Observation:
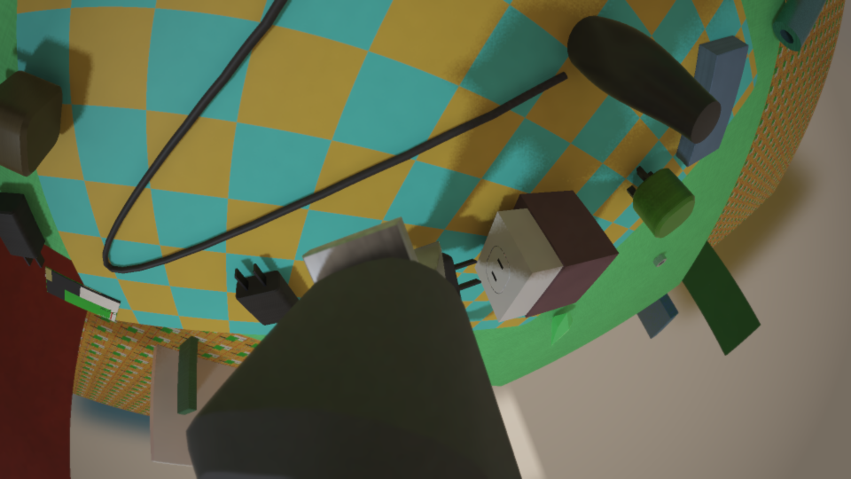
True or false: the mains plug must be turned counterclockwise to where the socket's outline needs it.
False
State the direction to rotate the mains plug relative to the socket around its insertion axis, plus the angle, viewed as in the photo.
clockwise, 42°
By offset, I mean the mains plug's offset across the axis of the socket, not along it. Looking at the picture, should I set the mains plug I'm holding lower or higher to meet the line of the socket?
lower
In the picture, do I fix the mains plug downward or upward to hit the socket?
Fix it downward in the picture.
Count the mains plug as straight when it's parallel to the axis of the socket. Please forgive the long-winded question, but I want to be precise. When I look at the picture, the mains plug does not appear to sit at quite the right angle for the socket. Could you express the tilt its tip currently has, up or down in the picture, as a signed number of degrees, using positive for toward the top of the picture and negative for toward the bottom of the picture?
+8°
